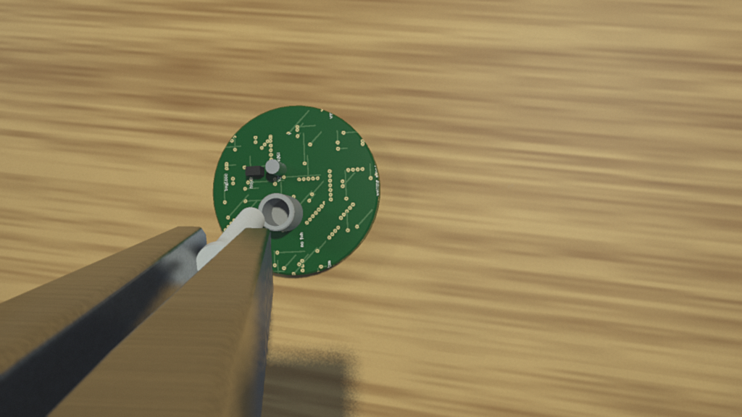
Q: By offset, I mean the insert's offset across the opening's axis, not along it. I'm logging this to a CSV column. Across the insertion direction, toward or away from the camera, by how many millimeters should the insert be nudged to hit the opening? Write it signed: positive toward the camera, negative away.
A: -3.0
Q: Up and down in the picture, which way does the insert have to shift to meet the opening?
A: Up
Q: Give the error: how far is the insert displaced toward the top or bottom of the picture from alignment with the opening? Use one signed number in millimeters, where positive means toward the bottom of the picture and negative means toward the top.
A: +3.2 mm
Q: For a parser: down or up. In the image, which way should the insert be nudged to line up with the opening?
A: up
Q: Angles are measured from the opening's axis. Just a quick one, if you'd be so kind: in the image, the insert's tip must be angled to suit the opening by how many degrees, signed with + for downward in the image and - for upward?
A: +21°
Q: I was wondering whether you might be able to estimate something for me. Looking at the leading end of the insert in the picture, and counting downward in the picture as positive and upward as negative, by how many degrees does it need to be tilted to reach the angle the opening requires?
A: +21°
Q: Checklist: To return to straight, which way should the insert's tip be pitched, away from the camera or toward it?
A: The tip should be pitched 7° toward the camera.
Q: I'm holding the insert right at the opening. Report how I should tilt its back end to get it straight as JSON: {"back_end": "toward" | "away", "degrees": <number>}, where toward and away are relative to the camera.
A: {"back_end": "away", "degrees": 7}
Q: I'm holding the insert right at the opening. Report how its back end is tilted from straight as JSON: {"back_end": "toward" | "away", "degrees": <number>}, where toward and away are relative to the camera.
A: {"back_end": "toward", "degrees": 7}
